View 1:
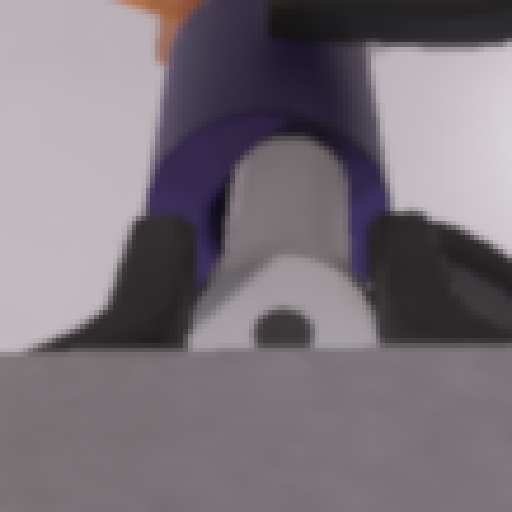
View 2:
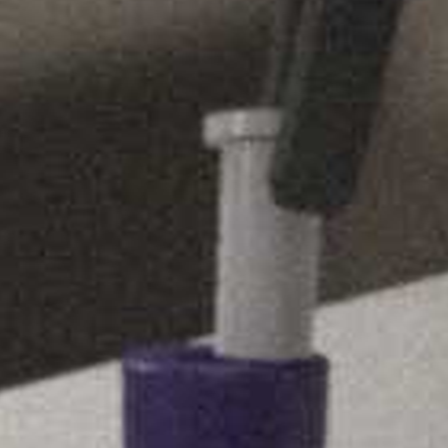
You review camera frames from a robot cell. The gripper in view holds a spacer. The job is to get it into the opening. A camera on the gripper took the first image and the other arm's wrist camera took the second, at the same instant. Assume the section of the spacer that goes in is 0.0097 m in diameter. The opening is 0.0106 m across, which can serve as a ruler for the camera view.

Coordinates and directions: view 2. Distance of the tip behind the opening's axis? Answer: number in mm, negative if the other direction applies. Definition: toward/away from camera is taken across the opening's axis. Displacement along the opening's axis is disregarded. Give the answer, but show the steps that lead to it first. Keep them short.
View 2: tip at (263, 354), opening at (225, 355)
View 1: tip at (290, 188), opening at (268, 224)
Let g be the gap along the axis, d the offset away from view 2's camera, and s the offset to the right in view 2
s ≈ 4.0 mm
In view 2 it looks 0.2 mm out along the axis: 0.99 g + 0.13 d = 0.2
In view 1 it looks 1.9 mm across the axis (right is positive): -0.99 d + 0.11 s = 1.9
Solving: g = 0.4 mm, d = -1.5 mm
So: -1.5
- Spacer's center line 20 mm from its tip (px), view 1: (284, 318)
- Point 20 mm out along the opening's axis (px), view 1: (268, 363)
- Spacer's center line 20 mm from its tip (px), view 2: (273, 145)
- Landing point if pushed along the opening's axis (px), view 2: (263, 357)
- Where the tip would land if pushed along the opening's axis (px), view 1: (290, 186)
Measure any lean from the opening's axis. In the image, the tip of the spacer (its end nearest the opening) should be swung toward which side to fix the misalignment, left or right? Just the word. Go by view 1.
left
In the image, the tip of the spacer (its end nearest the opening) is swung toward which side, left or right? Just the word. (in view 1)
right
